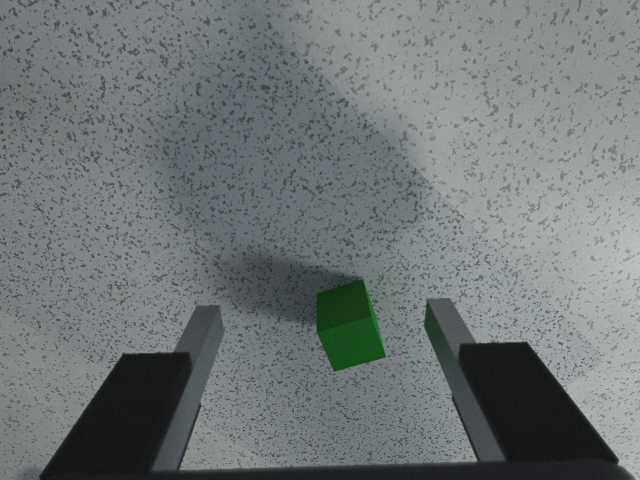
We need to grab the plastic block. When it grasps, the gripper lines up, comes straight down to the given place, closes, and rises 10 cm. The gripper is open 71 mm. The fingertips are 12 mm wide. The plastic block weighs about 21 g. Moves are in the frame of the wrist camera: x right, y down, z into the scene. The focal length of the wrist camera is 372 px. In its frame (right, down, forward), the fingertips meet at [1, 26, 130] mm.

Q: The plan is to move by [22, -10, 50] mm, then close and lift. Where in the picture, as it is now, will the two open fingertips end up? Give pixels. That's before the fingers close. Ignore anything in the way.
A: [295, 275] and [442, 271]

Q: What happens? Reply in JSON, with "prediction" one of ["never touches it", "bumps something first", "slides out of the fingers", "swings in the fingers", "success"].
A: {"prediction": "never touches it"}
